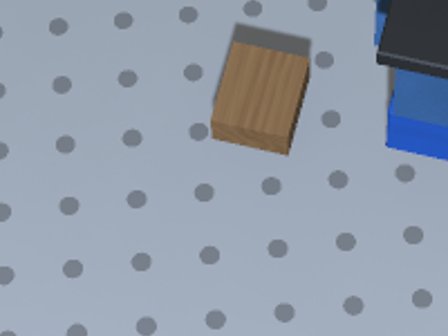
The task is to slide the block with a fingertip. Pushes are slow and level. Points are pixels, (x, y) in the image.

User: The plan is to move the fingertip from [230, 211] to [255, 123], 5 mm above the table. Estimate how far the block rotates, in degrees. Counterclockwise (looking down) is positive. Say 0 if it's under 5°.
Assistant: 0

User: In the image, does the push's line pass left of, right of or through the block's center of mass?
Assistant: Through it

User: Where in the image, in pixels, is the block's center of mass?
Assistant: [260, 98]

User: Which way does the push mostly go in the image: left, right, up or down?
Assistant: up
